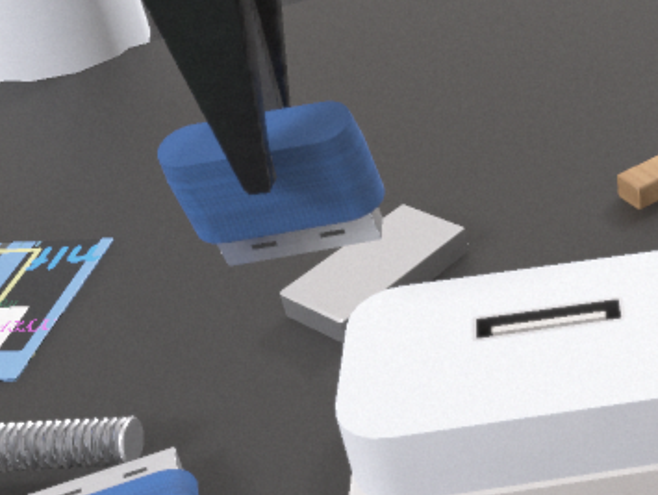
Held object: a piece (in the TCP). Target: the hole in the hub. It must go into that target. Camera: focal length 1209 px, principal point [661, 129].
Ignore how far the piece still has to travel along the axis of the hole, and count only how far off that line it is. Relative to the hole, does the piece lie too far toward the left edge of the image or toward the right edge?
It lies too far toward the left edge.

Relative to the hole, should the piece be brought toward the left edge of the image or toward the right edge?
It should be brought toward the right edge.

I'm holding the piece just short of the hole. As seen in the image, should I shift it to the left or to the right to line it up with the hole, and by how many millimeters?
To the right, 40.5 mm

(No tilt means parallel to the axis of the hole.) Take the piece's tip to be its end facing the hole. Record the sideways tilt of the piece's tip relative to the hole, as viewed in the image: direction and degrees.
Right, 6°

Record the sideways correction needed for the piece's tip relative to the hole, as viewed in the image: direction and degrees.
Left, 6°

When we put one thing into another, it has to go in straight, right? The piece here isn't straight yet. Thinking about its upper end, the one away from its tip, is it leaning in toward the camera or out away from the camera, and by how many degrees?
In toward the camera, 11 degrees.

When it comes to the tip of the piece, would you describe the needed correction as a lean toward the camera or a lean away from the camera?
Toward
